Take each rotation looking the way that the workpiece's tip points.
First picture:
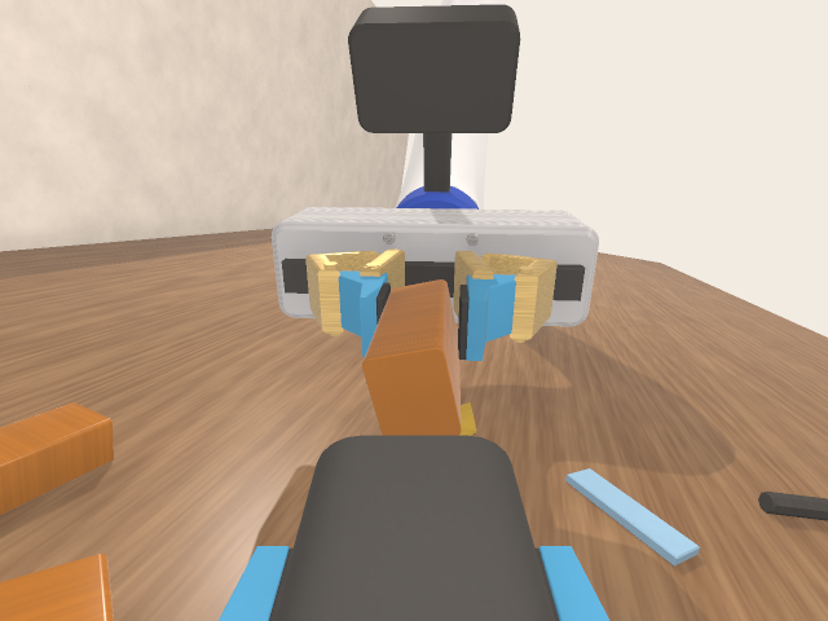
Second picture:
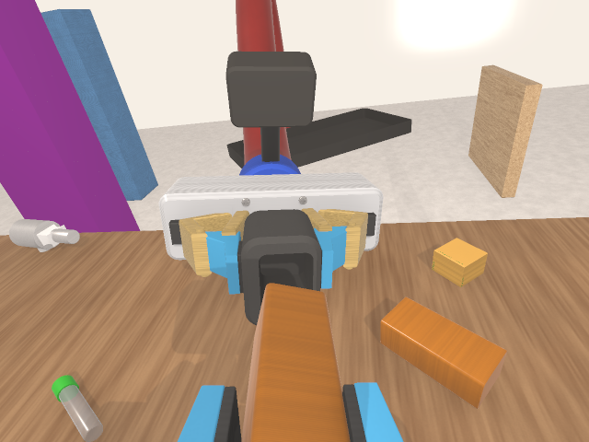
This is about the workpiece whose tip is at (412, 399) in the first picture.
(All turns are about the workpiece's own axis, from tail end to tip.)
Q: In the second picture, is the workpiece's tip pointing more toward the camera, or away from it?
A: away

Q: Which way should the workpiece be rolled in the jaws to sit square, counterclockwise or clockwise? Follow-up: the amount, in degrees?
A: counterclockwise, 13°

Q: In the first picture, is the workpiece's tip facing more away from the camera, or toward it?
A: toward
